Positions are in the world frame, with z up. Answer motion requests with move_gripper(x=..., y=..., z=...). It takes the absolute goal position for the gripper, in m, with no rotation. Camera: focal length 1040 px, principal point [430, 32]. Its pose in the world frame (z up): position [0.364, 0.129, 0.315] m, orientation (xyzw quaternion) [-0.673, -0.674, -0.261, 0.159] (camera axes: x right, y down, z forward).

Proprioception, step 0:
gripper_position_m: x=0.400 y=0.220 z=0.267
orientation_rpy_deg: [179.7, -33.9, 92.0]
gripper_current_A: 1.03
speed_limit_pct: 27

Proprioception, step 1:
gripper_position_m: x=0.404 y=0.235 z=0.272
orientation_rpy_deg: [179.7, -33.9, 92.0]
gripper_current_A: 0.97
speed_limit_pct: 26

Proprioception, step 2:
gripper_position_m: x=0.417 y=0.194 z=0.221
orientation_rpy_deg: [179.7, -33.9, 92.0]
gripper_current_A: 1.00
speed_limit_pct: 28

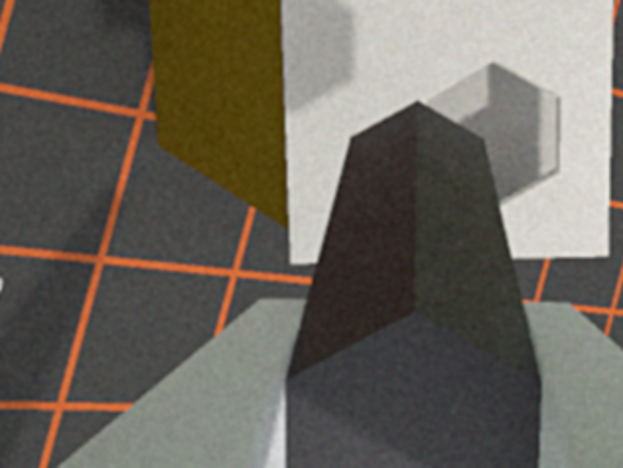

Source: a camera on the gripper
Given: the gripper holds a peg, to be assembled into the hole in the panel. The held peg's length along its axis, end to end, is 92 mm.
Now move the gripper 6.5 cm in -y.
move_gripper(x=0.417, y=0.129, z=0.221)
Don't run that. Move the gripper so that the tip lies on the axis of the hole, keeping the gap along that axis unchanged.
move_gripper(x=0.419, y=0.209, z=0.230)
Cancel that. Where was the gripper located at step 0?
x=0.400 y=0.220 z=0.267
